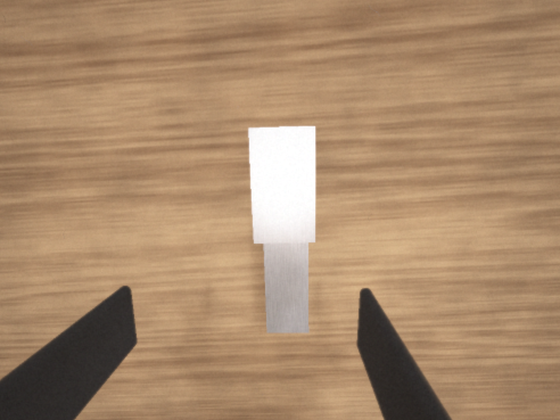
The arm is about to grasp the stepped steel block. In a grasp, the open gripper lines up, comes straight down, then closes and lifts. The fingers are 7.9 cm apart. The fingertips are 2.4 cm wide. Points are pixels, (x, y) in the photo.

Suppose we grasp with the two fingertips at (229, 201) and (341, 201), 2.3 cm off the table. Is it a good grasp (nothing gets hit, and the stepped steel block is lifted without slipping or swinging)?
Yes.
